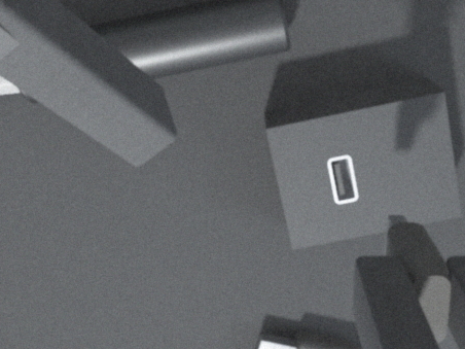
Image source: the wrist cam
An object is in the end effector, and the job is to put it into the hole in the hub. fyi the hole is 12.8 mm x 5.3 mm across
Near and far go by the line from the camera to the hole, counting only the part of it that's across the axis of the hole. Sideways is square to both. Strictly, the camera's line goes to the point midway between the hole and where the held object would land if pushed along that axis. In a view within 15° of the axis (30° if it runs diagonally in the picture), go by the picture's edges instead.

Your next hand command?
Swing the object's rear end 2° away from the camera, pivoting on its tip. Twist it 12° counterclockwise, as seen from its rear end. Move the object 6.8 mm left and 9.6 mm towards the camera. Then guide it straight in.

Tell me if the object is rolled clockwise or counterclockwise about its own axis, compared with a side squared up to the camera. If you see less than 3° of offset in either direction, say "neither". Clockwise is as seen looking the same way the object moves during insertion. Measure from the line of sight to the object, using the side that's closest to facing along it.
clockwise

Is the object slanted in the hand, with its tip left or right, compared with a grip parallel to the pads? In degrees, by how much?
right, 1°

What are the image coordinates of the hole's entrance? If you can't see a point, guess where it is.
(343, 179)

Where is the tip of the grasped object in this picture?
(394, 237)

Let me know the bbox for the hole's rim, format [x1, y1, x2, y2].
[329, 157, 355, 202]

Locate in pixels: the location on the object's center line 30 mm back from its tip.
(423, 296)

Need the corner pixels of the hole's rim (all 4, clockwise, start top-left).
(329, 161), (348, 157), (355, 198), (337, 202)

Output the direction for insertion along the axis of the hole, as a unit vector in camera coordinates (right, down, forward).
[0.00, -0.30, 0.96]

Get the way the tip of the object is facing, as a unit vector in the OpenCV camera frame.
[0.01, -0.25, 0.97]

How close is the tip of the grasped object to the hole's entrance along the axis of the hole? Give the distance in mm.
23.3 mm

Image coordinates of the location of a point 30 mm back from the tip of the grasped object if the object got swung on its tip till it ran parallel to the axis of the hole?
(424, 302)

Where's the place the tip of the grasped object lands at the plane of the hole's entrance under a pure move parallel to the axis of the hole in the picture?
(377, 199)
